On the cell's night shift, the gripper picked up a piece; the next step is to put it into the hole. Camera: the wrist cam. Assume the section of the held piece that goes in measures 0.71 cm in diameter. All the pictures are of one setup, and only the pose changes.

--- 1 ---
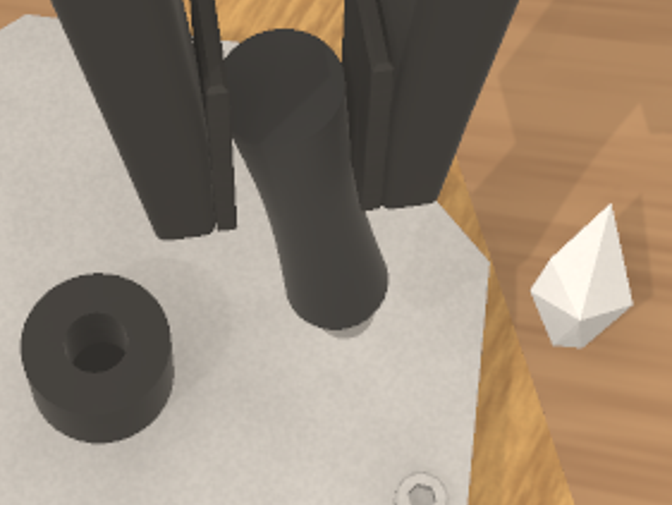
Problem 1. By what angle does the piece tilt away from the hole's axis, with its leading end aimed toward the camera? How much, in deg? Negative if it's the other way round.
-1
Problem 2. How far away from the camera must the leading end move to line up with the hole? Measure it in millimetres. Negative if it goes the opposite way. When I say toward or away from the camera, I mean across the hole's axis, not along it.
-0.5
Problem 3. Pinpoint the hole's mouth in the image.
(95, 342)
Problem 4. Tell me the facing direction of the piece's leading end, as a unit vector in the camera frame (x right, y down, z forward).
[0.13, 0.45, 0.88]

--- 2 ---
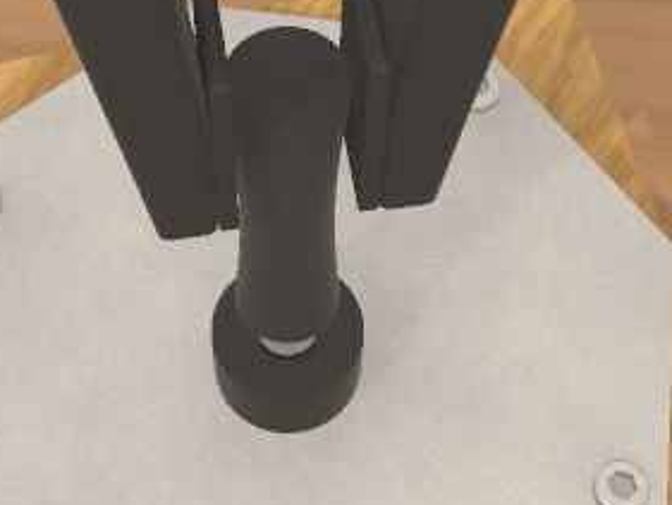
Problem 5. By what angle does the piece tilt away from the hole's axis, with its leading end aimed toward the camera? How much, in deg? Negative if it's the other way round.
0
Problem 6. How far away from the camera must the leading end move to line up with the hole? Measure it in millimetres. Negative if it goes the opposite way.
0.0
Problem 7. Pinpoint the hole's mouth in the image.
(287, 328)
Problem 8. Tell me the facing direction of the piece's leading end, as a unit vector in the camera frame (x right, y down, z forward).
[0.00, 0.49, 0.87]

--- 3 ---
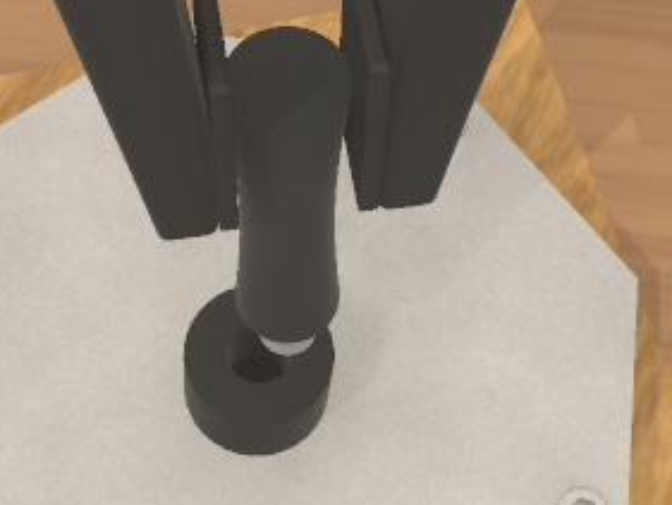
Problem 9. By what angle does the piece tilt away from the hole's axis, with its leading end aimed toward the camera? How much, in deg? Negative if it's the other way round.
-1
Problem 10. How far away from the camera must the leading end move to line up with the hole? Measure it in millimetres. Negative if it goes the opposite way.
-1.8
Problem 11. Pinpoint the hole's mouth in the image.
(259, 353)
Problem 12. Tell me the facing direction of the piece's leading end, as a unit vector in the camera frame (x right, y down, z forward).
[0.00, 0.49, 0.87]

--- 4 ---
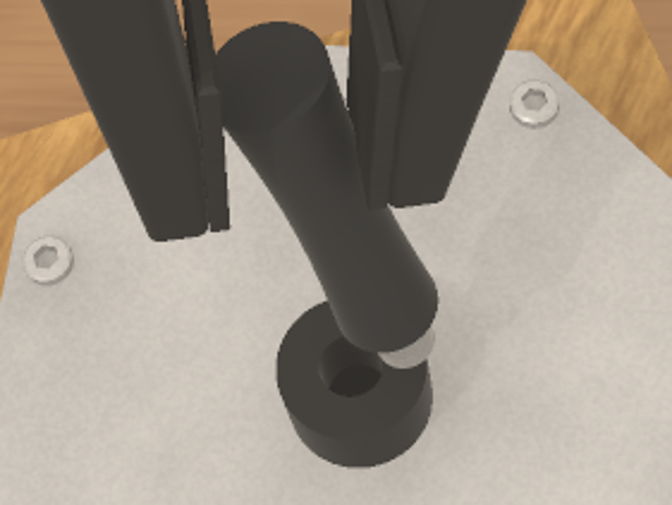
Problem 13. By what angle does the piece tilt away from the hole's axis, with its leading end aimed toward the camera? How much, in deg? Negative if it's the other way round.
+6
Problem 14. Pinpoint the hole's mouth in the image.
(351, 366)
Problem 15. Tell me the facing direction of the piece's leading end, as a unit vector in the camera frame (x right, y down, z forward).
[0.28, 0.52, 0.81]

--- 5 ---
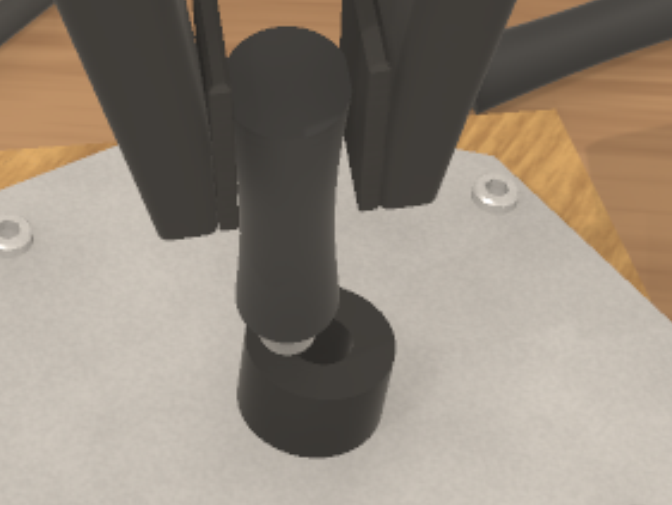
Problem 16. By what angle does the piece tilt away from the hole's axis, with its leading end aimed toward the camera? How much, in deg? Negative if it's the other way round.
-19
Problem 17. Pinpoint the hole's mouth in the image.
(320, 339)
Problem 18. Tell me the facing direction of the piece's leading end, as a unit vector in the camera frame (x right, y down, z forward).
[0.00, 0.49, 0.87]

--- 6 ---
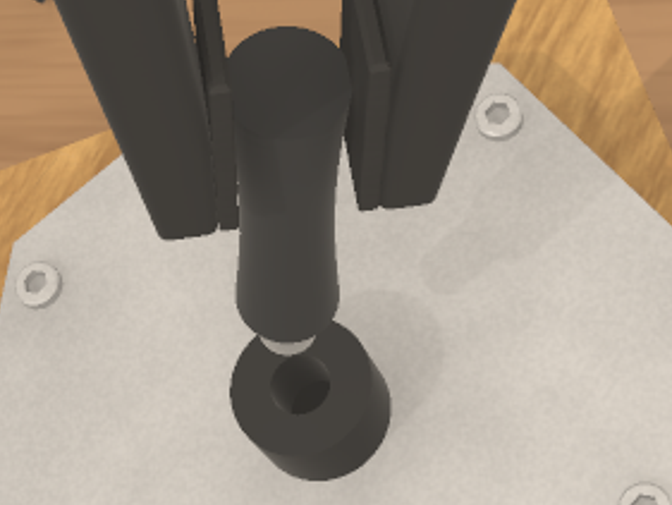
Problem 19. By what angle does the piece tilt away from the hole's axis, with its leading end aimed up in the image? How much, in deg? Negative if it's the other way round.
-1
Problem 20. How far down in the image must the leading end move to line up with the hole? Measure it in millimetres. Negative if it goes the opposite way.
+3.0
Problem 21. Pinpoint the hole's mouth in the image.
(300, 384)
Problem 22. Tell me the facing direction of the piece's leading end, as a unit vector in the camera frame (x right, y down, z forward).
[0.00, 0.49, 0.87]

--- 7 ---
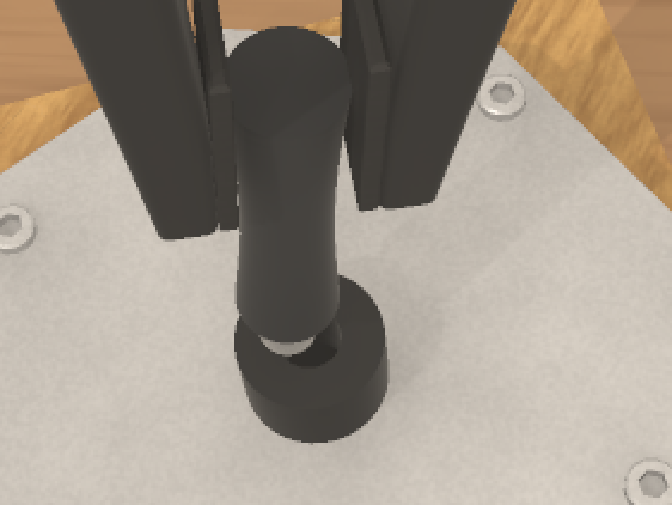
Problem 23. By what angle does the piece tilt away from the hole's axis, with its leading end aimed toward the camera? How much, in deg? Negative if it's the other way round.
-3
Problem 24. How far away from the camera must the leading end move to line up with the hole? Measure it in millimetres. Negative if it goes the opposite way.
-0.6
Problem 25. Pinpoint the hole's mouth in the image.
(309, 337)
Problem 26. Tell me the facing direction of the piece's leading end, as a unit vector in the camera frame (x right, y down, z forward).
[0.00, 0.49, 0.87]
